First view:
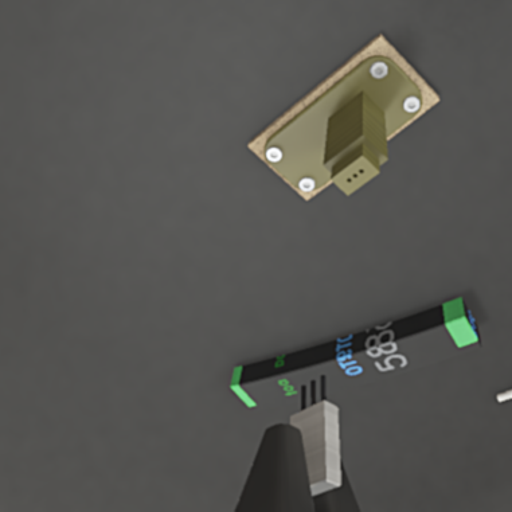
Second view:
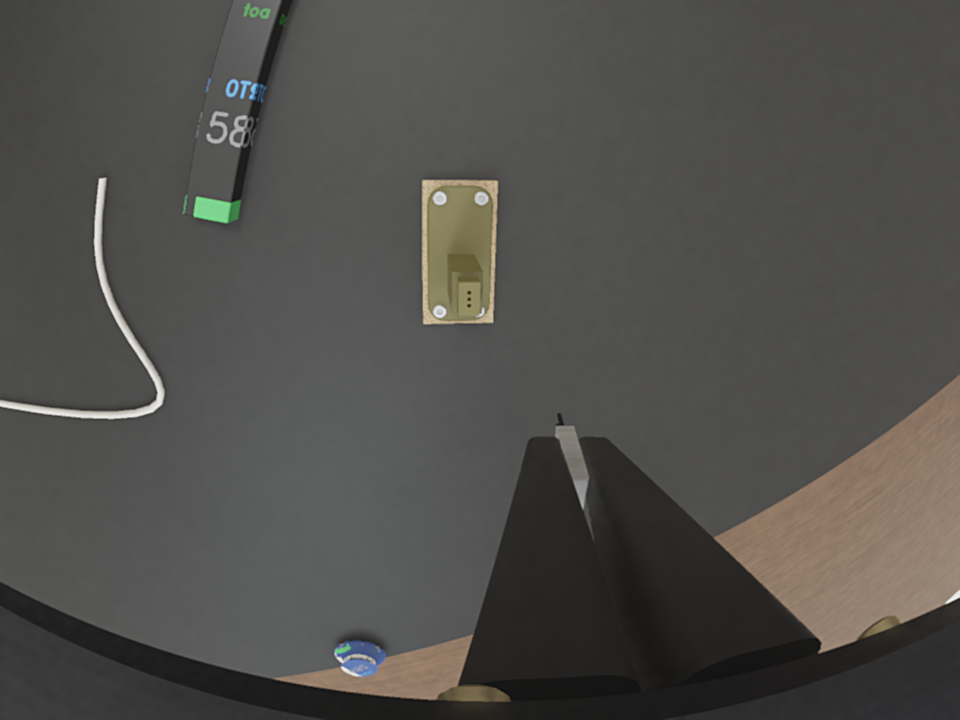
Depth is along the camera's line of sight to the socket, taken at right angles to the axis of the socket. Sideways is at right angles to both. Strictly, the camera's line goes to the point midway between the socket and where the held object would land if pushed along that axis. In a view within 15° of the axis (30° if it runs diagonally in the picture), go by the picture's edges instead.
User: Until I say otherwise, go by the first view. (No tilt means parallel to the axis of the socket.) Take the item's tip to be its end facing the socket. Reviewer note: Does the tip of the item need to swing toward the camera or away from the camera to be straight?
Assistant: The tip needs to swing 5° away from the camera.
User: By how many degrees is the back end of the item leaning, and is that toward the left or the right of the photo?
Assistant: 5°, toward the right.
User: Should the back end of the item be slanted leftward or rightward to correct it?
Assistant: It should be slanted leftward.
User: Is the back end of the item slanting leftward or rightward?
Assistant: It slants rightward.
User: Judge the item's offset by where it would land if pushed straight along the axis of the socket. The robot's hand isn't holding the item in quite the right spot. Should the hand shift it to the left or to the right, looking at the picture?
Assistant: It should shift it to the right.
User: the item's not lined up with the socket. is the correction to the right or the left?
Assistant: to the right
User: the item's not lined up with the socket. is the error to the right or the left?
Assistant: to the left
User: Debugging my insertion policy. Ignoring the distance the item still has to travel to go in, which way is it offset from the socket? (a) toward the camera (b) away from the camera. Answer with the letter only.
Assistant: a
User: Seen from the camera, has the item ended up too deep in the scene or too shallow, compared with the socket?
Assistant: Too shallow
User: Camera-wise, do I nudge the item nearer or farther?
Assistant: farther
